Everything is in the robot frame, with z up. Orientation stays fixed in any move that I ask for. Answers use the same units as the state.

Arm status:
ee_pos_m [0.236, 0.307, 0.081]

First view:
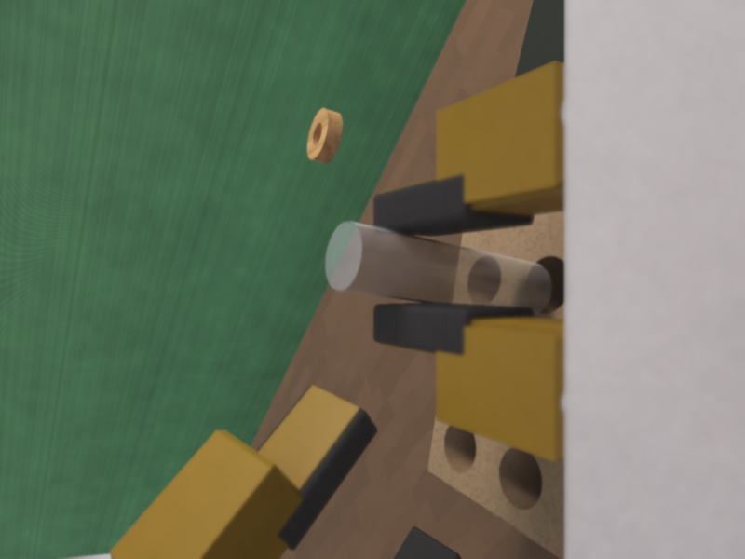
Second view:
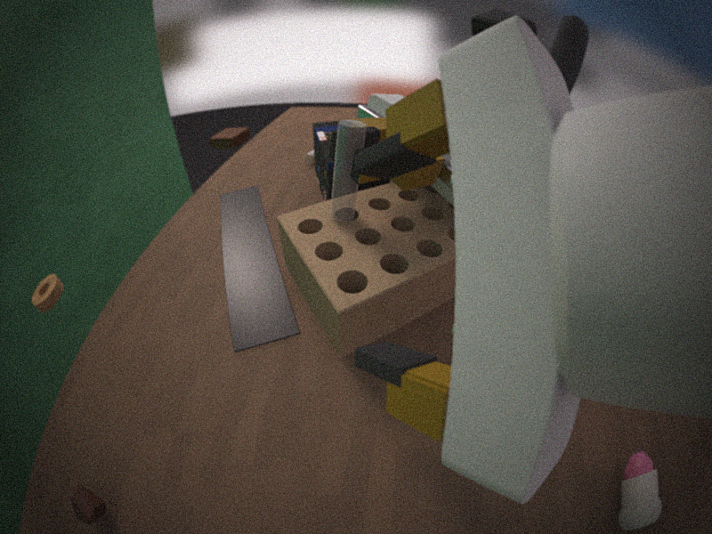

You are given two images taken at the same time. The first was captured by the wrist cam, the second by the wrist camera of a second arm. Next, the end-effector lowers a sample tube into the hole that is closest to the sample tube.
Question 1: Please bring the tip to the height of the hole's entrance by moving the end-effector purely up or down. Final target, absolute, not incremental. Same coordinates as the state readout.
[0.236, 0.307, 0.080]

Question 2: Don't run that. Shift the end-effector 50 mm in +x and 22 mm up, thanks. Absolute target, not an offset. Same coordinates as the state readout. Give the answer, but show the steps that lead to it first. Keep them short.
Now at [0.236, 0.307, 0.081]
Move by [0.050, 0.000, 0.022]
x: 0.236 + 0.050 = 0.286
y: 0.307 + 0.000 = 0.307
z: 0.081 + 0.022 = 0.103
Answer: [0.286, 0.307, 0.103]
